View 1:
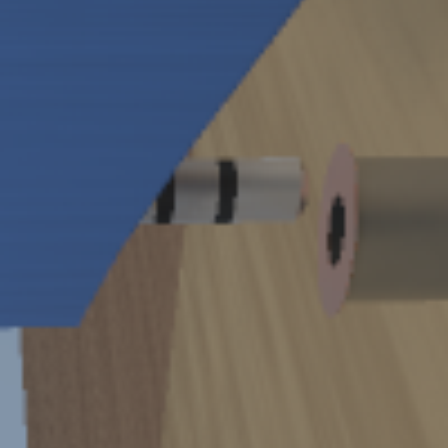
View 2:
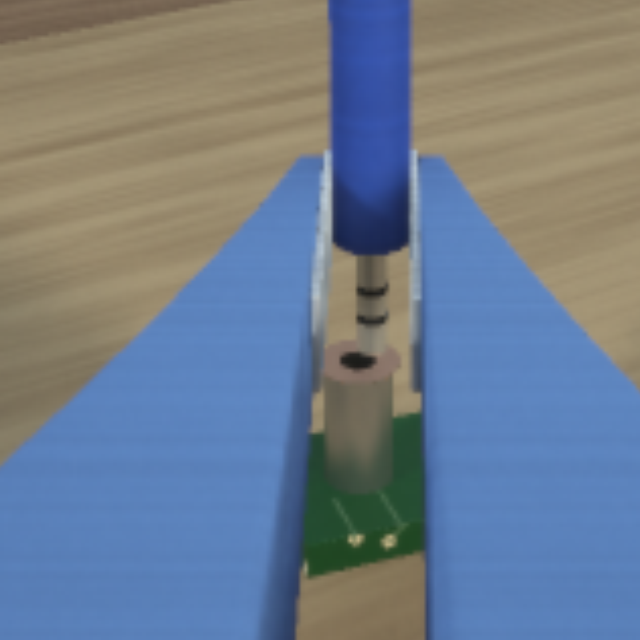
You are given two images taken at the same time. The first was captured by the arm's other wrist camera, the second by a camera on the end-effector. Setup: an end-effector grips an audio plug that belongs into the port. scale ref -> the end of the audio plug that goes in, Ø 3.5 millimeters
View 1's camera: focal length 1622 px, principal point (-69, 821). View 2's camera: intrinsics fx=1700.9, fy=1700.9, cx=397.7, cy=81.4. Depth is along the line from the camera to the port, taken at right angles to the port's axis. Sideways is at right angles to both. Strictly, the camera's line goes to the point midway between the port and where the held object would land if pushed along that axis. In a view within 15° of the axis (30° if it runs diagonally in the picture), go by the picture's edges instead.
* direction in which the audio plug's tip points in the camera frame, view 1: [1.00, -0.01, -0.01]
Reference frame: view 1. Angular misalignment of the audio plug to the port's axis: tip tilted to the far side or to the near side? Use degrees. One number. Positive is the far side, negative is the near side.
0
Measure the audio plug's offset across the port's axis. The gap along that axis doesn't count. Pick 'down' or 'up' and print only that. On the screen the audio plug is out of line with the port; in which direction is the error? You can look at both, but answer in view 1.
up
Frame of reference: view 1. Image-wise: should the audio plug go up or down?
Down
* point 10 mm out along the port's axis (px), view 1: (167, 233)
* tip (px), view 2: (372, 351)
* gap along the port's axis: 2.3 mm
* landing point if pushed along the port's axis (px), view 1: (342, 189)
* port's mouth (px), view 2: (358, 360)
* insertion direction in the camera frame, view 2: [0.00, 0.93, 0.36]
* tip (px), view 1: (303, 189)
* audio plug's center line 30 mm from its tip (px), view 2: (370, 101)
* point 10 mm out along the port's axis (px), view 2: (357, 282)
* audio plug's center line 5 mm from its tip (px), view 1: (217, 191)
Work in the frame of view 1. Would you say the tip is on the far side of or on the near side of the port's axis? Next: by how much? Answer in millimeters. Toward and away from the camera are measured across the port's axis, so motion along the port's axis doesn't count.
near side, 0.7 mm
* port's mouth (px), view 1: (336, 231)
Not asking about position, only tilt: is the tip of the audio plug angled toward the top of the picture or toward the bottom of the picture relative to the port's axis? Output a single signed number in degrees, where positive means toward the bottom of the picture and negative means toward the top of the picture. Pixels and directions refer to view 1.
0
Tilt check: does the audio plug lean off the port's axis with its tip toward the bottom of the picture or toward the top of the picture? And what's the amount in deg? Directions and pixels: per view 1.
0°
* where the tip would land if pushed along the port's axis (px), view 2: (372, 369)
